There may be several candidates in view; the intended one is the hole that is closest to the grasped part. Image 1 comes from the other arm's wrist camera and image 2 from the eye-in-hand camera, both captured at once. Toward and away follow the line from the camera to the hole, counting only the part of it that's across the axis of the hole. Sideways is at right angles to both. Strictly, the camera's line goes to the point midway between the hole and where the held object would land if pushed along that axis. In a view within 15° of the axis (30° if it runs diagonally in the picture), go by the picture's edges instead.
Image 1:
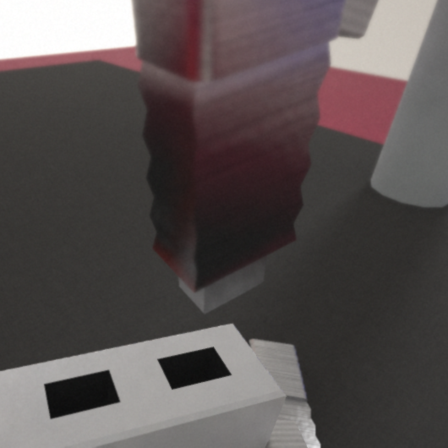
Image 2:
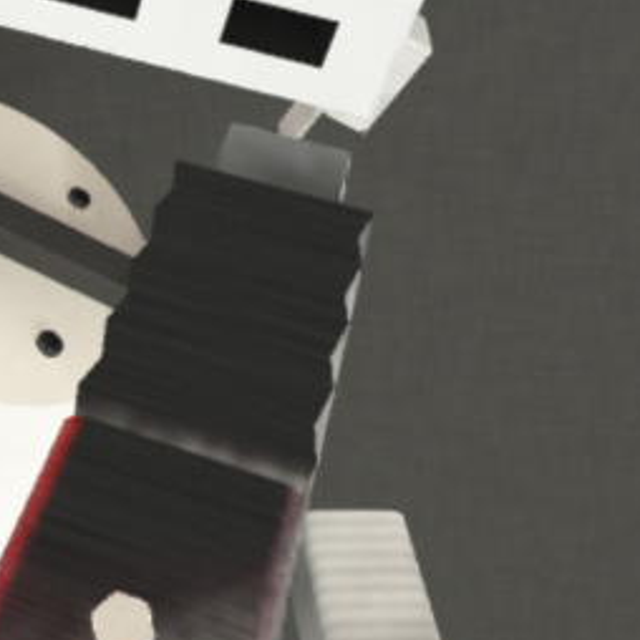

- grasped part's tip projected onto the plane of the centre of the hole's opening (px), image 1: (201, 369)
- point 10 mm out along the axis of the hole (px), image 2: (278, 75)
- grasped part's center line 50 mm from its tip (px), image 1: (233, 30)
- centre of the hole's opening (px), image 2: (278, 32)
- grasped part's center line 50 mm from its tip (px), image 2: (171, 520)
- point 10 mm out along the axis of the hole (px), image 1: (200, 336)
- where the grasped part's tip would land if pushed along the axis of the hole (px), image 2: (287, 40)
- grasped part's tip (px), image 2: (287, 160)

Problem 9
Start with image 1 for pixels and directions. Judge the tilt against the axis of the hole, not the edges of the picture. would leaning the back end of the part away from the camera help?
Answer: yes

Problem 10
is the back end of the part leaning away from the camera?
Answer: no

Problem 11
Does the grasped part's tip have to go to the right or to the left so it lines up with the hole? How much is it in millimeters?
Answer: left, 1.9 mm

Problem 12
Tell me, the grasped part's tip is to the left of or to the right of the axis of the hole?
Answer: right
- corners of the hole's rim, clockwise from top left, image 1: (157, 359), (213, 346), (232, 375), (171, 389)

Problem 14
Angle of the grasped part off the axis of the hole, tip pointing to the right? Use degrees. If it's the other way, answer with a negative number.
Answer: +6.4
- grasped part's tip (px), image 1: (220, 286)
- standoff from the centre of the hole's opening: 25.3 mm

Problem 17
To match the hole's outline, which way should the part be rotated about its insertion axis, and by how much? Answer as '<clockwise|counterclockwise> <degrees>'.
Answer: clockwise 10.1

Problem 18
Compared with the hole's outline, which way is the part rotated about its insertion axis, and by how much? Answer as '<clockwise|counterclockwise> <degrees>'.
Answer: counterclockwise 10.1
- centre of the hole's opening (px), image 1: (193, 367)

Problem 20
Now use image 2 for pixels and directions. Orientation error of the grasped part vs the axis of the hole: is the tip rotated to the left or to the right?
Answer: right

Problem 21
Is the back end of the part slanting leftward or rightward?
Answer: It slants leftward.

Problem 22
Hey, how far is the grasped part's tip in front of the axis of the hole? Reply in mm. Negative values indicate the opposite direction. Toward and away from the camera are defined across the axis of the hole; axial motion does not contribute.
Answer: -1.4

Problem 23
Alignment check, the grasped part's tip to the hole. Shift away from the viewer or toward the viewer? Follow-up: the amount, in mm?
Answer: toward, 1.4 mm
